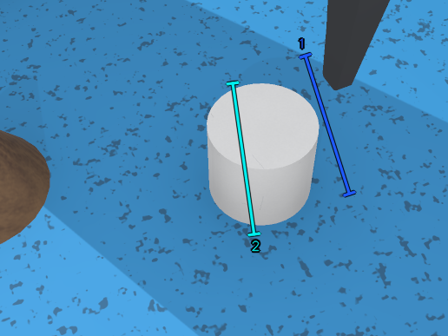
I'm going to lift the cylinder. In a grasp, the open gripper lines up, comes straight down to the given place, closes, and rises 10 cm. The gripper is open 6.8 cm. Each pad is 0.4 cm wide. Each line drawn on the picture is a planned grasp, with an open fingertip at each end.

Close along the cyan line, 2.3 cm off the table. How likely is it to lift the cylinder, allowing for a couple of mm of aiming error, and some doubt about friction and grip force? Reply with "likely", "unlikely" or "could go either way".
likely
